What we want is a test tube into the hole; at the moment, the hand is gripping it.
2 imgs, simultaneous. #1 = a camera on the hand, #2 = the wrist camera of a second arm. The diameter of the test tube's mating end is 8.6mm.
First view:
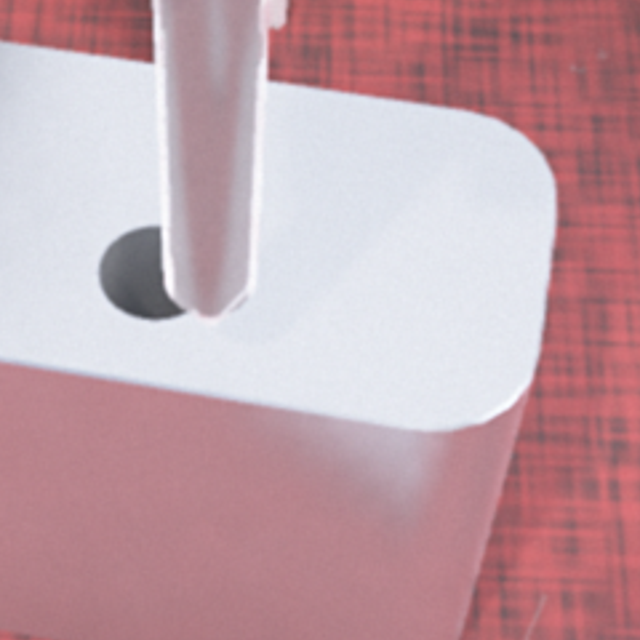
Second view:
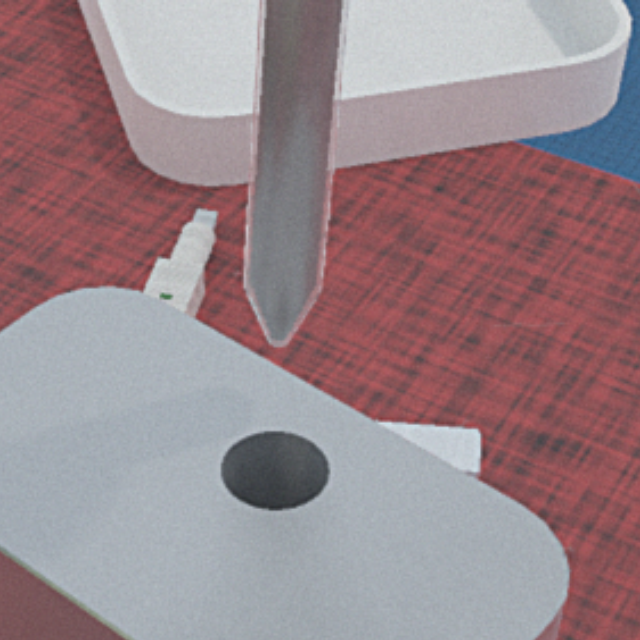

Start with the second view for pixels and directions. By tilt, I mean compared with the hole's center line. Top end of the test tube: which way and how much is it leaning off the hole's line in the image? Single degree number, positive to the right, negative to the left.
3°

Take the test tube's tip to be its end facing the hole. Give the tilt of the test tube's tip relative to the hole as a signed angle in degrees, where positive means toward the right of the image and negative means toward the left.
-3°

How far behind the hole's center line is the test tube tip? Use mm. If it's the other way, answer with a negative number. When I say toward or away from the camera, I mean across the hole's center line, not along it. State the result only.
+12.3

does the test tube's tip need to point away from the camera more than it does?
yes

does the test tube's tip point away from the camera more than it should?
no
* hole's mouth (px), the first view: [156, 272]
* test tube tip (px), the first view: [210, 315]
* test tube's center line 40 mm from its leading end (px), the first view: [211, 73]
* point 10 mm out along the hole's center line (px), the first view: [153, 214]
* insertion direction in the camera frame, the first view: [0.00, 0.49, 0.87]
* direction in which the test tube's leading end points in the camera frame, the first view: [0.00, 0.40, 0.92]
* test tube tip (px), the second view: [278, 341]
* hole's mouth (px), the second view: [275, 469]
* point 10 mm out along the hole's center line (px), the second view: [276, 405]
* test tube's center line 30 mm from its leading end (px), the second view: [296, 100]
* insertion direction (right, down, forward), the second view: [0.01, 0.65, 0.76]
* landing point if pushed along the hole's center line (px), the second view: [277, 393]
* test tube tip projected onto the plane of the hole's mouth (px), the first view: [210, 360]

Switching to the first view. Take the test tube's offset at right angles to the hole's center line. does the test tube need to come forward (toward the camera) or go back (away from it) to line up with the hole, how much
back, 11.1 mm

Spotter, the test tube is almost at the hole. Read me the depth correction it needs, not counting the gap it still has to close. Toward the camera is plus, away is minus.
-11.1 mm
